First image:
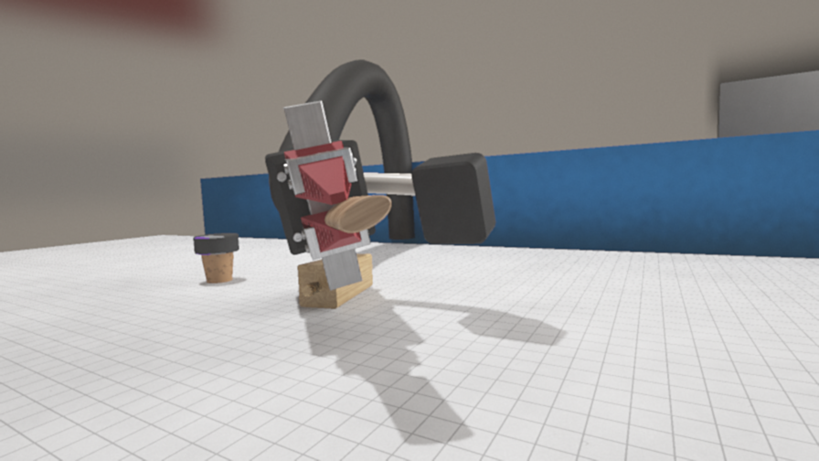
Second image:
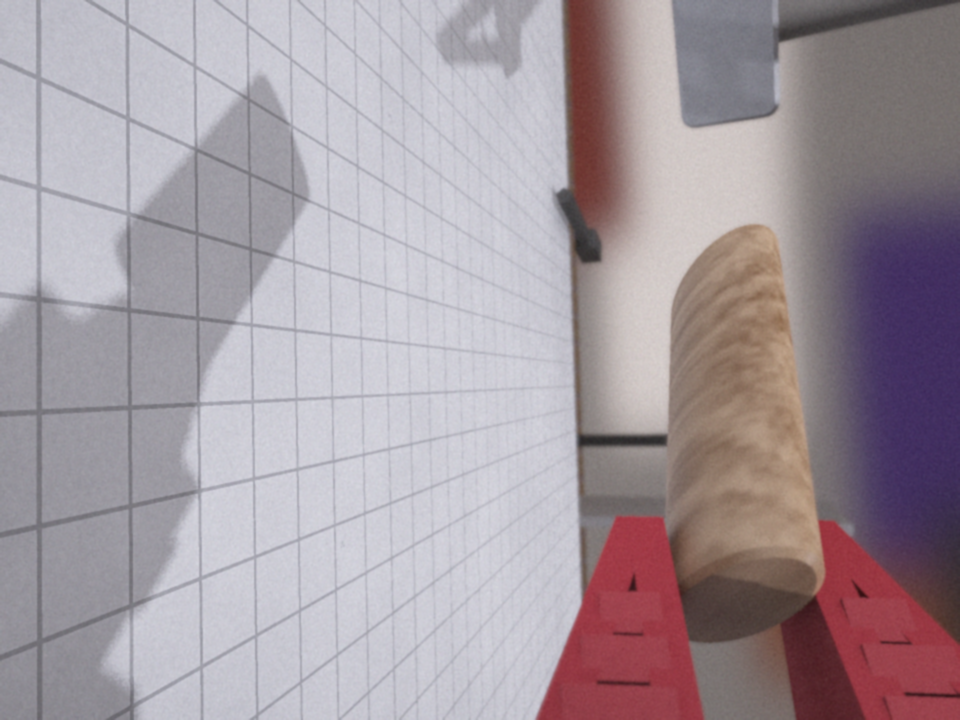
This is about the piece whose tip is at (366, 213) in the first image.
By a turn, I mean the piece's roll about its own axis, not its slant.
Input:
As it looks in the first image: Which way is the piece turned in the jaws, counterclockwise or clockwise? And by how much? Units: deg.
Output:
Counterclockwise, 15°

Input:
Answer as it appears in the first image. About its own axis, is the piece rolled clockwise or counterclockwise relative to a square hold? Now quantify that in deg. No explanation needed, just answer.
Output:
Counterclockwise, 15°

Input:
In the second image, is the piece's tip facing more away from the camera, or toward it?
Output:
Away

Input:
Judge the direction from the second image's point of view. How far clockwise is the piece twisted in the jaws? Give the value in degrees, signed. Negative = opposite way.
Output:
15
